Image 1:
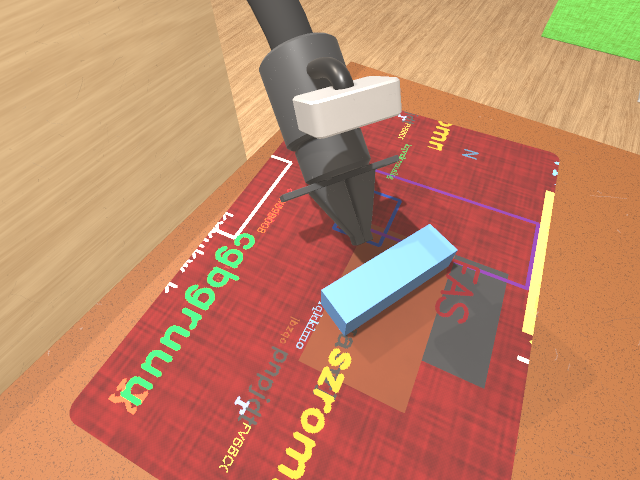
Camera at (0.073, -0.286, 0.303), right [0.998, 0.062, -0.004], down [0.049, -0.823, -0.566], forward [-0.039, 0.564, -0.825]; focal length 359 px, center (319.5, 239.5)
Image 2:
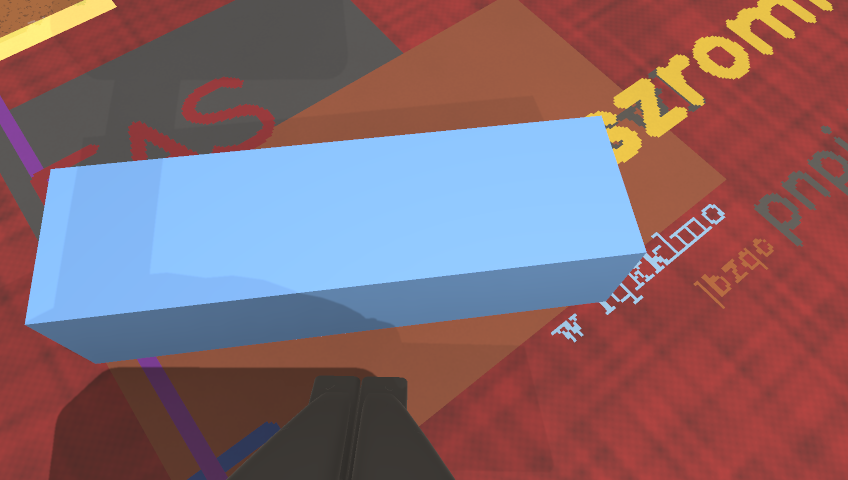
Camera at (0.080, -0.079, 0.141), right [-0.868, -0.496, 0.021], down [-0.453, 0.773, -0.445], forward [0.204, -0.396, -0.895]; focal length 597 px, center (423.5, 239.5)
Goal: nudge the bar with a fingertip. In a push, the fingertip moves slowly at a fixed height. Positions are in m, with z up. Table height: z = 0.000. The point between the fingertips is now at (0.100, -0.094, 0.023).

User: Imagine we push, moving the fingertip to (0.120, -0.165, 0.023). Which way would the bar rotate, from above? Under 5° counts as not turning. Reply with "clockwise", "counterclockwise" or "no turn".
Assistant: counterclockwise

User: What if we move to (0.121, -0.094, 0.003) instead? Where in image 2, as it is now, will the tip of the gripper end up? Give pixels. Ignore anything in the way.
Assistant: (291, 374)

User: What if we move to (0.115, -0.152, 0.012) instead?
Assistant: (437, 181)

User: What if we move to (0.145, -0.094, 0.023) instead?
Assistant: (183, 296)

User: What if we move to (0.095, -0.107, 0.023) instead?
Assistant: (420, 362)
